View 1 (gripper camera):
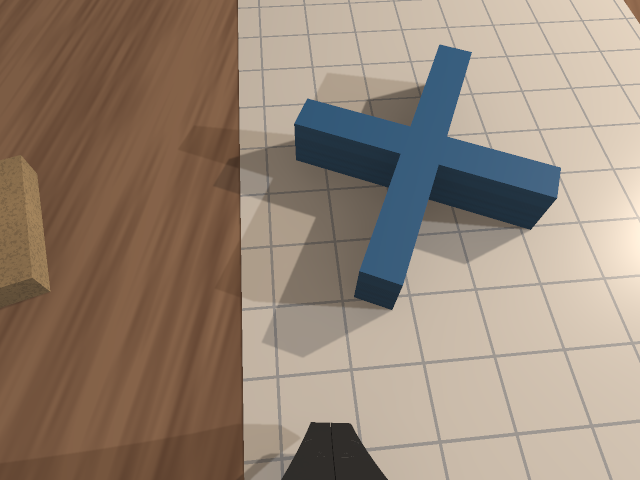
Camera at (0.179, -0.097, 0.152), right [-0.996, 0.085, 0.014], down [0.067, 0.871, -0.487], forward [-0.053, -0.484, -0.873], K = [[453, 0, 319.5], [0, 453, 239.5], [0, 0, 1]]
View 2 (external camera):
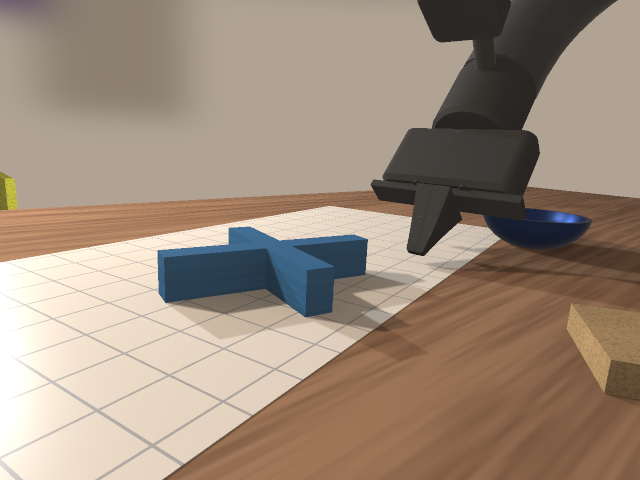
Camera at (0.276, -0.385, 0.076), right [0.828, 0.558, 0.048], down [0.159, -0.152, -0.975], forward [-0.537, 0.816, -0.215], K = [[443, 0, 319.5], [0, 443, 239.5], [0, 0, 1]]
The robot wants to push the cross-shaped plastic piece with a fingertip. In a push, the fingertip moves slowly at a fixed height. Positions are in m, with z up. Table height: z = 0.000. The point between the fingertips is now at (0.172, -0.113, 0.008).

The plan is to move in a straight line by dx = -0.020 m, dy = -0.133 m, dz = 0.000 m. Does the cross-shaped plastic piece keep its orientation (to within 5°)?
No

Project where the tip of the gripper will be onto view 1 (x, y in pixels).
(346, 99)

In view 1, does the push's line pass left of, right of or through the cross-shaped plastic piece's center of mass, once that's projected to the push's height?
Left of it

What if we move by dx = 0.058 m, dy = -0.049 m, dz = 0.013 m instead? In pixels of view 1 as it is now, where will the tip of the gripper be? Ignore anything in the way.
(135, 271)
